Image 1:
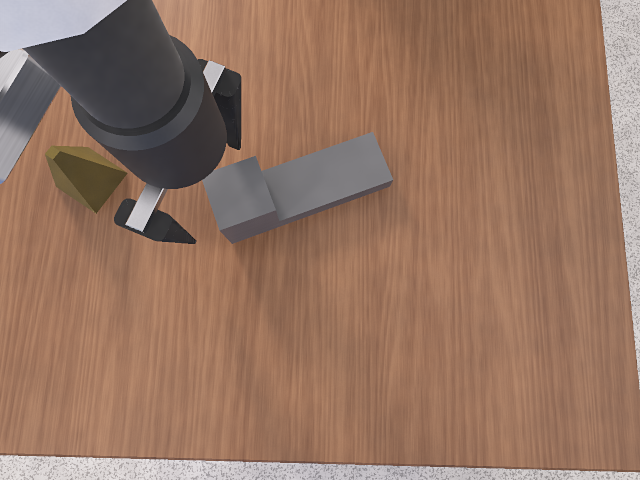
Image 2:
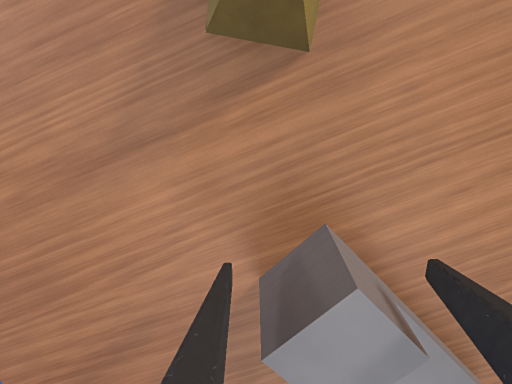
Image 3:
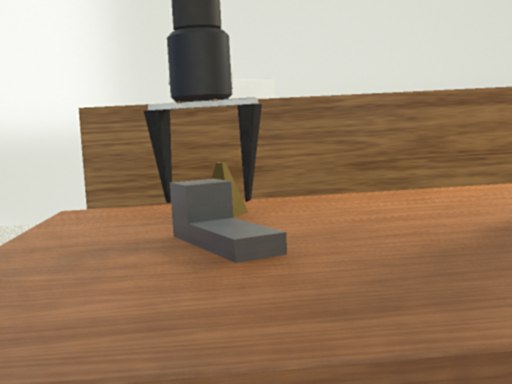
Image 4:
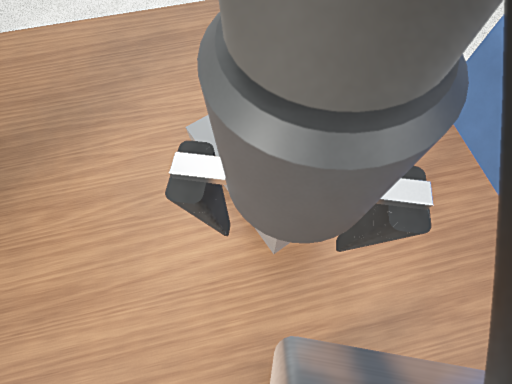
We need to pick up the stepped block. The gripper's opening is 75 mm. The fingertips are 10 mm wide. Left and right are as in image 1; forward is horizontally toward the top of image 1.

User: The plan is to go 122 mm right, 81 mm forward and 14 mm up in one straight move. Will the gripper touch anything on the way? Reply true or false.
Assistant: true
